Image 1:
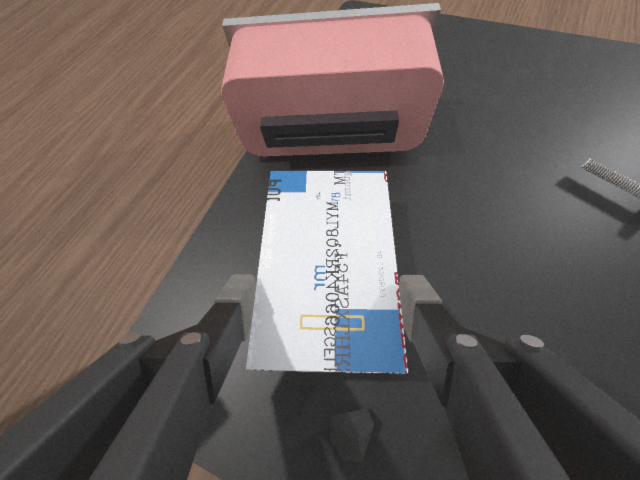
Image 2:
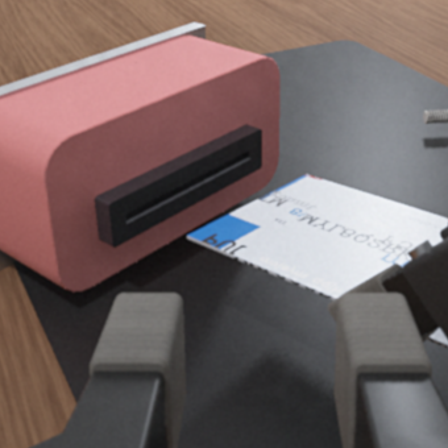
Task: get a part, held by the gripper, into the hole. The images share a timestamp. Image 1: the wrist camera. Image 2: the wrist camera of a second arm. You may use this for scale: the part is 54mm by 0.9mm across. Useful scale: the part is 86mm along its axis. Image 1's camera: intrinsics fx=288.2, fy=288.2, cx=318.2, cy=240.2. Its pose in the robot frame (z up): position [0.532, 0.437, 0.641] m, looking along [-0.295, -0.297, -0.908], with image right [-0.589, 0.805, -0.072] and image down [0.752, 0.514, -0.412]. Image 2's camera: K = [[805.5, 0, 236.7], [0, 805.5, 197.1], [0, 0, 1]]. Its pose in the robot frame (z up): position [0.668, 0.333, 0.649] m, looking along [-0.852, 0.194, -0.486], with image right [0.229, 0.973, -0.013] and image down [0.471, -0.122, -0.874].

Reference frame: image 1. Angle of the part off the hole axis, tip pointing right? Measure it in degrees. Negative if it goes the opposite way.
0.4
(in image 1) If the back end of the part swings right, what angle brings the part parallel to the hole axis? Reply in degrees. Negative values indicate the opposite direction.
0.4
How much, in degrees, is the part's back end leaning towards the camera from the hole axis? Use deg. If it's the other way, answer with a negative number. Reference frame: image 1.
3.0
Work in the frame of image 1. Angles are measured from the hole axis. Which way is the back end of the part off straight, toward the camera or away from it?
Toward the camera, by 3.0°.
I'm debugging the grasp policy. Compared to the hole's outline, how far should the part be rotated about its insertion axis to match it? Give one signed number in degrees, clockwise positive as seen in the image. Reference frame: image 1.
-2.6°
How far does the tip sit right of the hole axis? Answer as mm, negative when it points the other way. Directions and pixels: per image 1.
-0.5
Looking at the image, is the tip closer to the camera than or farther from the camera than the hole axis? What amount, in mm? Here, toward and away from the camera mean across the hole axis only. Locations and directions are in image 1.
closer, 1.9 mm
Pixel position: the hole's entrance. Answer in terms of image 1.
(329,134)
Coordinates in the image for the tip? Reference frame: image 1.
(328,171)
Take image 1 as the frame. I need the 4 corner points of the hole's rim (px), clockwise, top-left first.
(274,135), (384,130), (383,134), (275,138)
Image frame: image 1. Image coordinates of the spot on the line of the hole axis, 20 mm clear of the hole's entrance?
(329,166)
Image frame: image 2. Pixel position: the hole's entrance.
(192,184)
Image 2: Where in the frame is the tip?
(250,203)
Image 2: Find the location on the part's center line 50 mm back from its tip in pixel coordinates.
(396,256)
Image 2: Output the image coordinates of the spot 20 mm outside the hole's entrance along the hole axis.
(240,204)
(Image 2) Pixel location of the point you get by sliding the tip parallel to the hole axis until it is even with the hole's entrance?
(191,179)
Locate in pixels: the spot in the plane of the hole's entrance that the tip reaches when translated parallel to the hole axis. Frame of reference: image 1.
(328,131)
